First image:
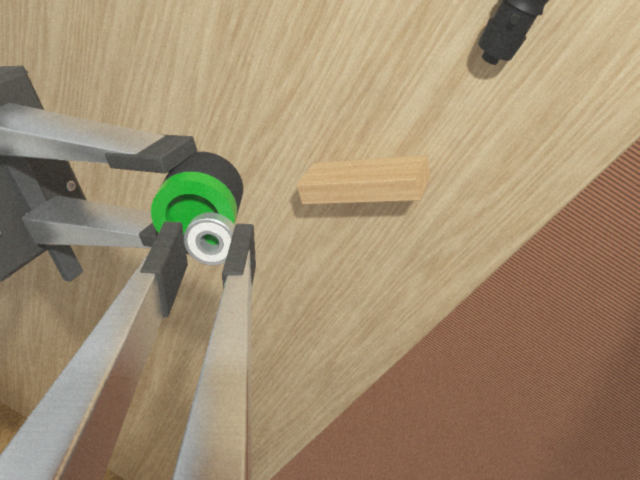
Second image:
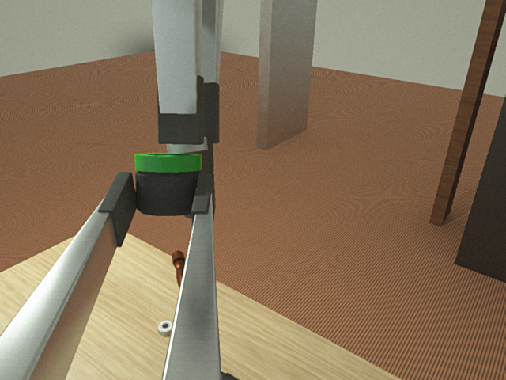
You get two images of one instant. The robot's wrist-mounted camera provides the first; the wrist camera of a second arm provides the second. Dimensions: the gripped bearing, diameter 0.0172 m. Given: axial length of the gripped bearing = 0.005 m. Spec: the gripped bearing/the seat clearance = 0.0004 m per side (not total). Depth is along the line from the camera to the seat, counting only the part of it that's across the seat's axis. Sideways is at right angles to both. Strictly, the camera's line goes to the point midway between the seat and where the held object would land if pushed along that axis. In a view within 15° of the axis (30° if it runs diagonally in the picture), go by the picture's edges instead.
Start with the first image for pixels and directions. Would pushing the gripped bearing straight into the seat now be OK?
Not yet. Swing the gripped bearing's back end 4° right and 5° farther from the camera, pivoting on its leading end. Move the gripped bearing 8 mm left and 3 mm closer to the camera. Then guide it straight in.
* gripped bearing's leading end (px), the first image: (213, 235)
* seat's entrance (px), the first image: (192, 217)
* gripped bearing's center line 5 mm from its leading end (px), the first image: (209, 242)
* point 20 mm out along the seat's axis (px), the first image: (178, 252)
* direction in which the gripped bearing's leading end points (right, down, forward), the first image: [0.05, -0.45, 0.89]
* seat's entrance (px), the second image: (168, 154)
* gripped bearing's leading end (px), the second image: (187, 151)
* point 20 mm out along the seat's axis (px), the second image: (168, 106)
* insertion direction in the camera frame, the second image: [-0.01, 0.99, 0.13]
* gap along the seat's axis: 1 mm
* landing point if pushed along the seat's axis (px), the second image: (187, 154)
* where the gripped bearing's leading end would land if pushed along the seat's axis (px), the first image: (213, 233)

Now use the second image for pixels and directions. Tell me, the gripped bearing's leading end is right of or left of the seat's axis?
right

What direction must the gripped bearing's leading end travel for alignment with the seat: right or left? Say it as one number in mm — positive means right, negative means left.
-8
